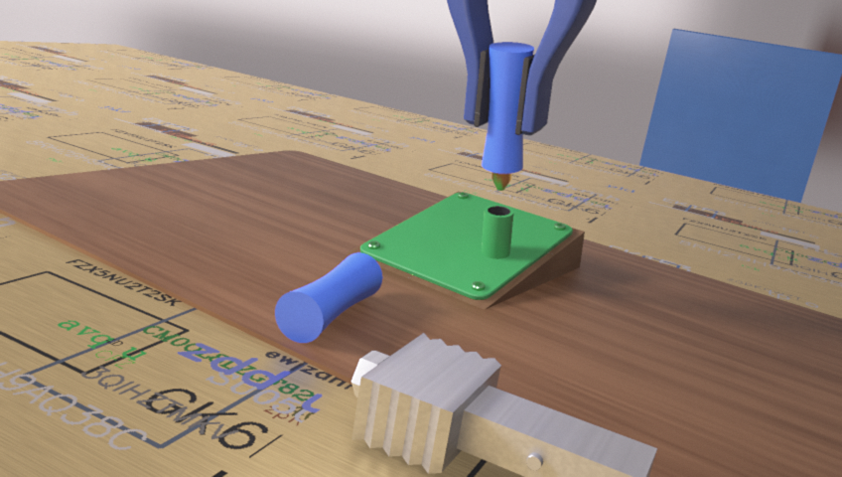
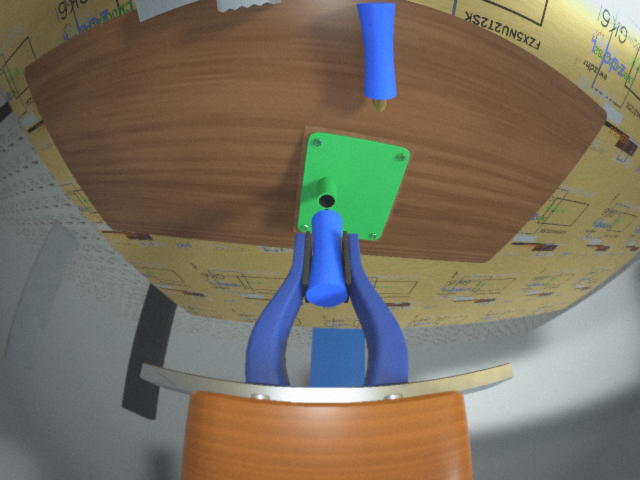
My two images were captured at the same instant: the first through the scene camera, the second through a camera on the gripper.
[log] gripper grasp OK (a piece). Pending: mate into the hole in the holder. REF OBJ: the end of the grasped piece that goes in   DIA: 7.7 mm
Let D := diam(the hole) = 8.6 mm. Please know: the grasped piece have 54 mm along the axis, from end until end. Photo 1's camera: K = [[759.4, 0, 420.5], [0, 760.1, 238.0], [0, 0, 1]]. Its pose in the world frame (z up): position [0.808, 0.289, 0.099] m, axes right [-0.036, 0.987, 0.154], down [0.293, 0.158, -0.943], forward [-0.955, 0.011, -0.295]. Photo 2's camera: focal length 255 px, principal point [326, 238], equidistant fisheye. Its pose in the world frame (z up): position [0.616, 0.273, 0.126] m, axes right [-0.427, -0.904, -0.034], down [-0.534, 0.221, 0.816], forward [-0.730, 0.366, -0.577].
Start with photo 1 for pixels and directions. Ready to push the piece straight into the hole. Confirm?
Yes. It's lined up and straight, so slide it straight in.
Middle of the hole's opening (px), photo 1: [498, 210]
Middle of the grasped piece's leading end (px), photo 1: [500, 189]
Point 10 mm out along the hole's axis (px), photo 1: [500, 186]
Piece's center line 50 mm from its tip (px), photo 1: [510, 57]
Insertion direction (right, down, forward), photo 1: [-0.02, 0.89, 0.46]
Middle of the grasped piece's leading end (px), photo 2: [326, 211]
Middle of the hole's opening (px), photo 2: [326, 201]
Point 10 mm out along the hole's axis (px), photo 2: [326, 212]
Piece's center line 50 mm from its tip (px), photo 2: [326, 288]
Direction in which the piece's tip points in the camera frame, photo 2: [0.00, -0.67, 0.74]
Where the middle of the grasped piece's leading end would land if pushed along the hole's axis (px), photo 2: [326, 201]
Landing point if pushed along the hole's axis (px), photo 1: [498, 210]
